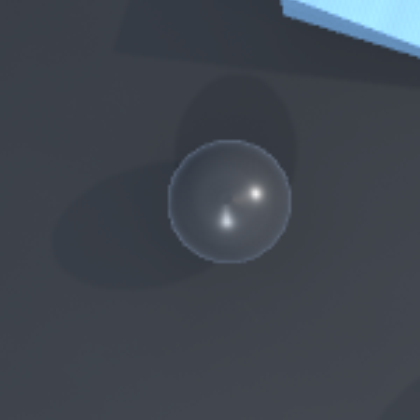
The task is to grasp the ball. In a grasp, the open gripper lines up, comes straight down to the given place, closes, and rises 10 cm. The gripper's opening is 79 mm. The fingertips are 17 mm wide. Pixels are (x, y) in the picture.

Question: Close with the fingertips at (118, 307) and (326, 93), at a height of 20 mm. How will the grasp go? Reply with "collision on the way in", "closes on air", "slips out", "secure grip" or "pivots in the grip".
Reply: secure grip
